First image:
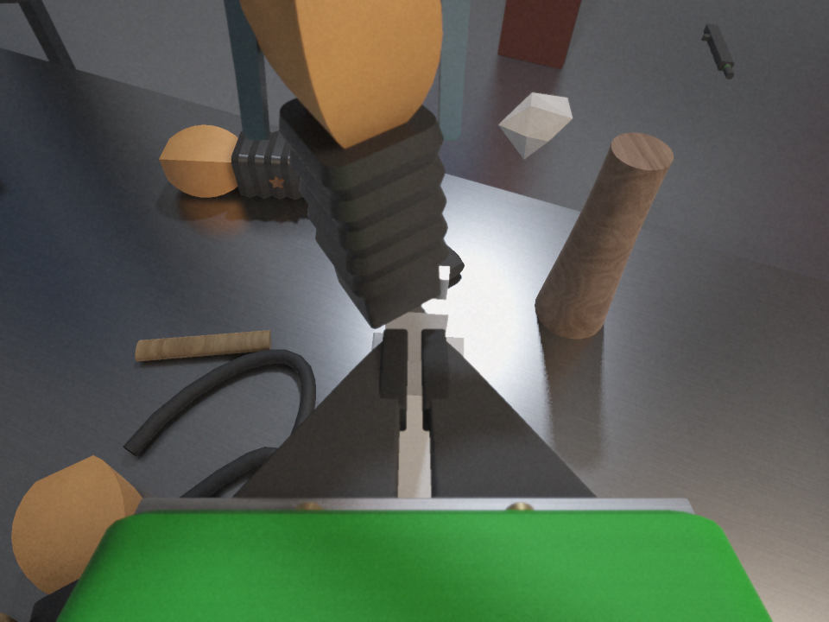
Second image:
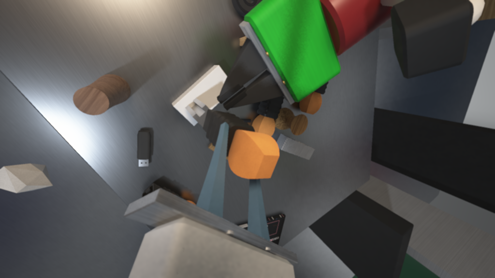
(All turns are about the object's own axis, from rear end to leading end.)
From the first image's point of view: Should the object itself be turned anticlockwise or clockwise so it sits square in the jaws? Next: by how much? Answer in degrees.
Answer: Clockwise, 30°

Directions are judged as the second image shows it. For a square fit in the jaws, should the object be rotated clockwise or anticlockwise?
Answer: Clockwise

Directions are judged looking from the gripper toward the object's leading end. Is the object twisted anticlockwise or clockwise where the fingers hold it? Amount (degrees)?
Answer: Anticlockwise, 30°
